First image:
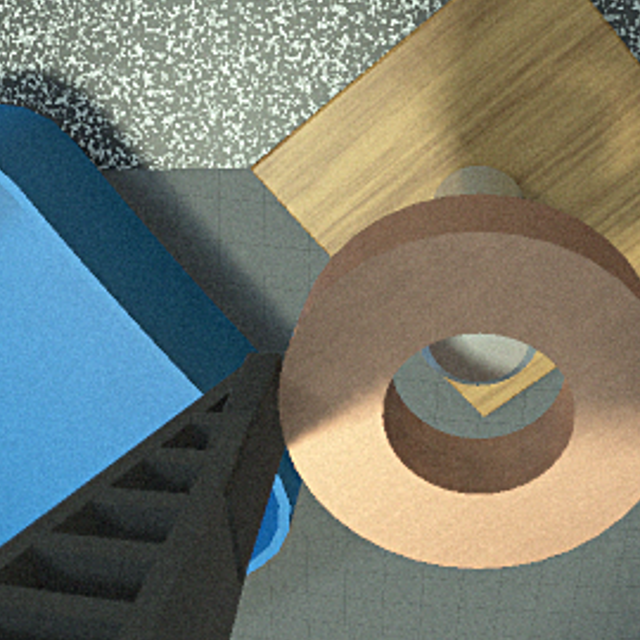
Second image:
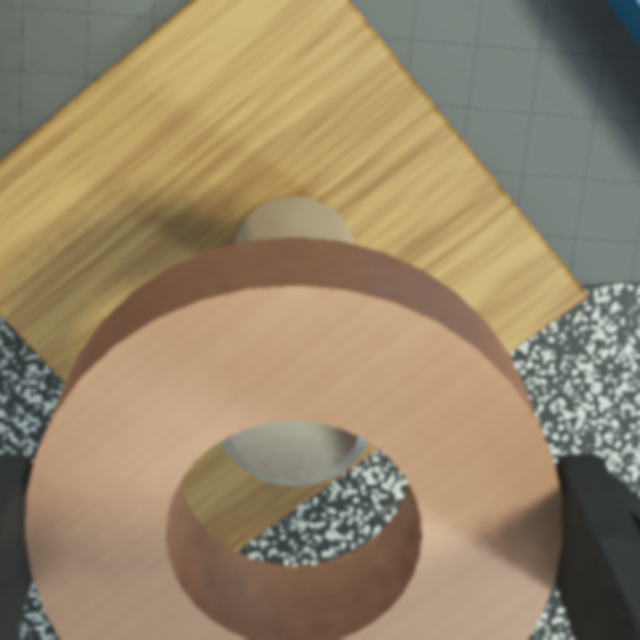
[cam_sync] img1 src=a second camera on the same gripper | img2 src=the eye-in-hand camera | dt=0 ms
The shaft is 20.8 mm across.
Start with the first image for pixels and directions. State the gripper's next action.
It's lined up and straight, so push it straight on.

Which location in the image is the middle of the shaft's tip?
(478, 337)

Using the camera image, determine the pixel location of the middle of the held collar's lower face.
(478, 365)

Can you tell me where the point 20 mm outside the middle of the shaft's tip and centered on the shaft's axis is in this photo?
(478, 401)

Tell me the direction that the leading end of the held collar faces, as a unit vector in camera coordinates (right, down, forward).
[0.00, -0.28, 0.96]

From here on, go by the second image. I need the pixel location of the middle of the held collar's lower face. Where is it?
(294, 464)

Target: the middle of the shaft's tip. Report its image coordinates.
(294, 420)

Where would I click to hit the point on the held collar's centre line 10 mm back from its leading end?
(294, 510)

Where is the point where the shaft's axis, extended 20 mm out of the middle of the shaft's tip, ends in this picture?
(294, 506)

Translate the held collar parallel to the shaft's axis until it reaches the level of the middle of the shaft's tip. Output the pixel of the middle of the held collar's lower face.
(294, 423)

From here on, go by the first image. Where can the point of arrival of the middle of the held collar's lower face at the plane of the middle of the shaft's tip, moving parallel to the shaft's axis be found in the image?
(478, 335)
